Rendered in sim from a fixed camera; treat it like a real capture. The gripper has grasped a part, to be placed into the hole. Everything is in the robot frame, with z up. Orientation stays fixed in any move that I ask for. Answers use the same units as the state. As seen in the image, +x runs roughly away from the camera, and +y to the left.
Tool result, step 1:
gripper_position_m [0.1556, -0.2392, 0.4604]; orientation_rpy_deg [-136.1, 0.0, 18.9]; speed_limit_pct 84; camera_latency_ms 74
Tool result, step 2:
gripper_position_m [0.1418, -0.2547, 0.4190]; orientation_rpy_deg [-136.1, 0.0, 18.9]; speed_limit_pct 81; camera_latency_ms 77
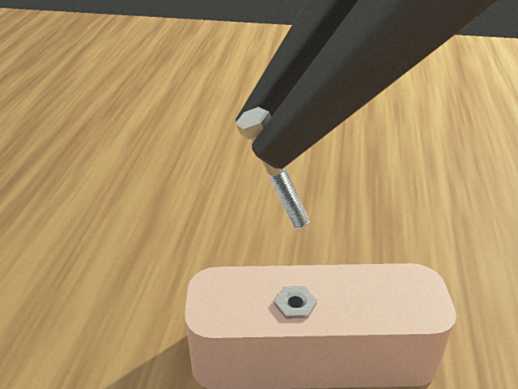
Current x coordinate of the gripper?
0.1418
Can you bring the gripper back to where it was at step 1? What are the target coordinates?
[0.1556, -0.2392, 0.4604]
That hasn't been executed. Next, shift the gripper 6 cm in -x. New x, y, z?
[0.0818, -0.2547, 0.4190]
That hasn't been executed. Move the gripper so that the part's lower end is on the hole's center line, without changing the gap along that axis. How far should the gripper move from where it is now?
[0.0038, -0.0001, 0.0000]
